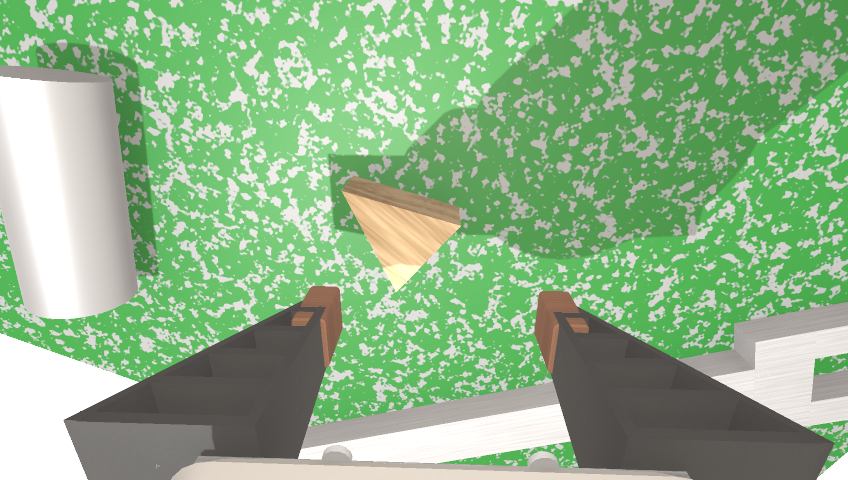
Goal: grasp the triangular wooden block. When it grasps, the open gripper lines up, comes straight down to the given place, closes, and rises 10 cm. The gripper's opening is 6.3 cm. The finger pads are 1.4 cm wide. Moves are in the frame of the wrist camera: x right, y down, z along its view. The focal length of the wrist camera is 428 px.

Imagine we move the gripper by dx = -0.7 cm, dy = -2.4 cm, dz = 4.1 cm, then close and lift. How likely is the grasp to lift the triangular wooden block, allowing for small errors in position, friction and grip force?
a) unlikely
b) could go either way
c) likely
b
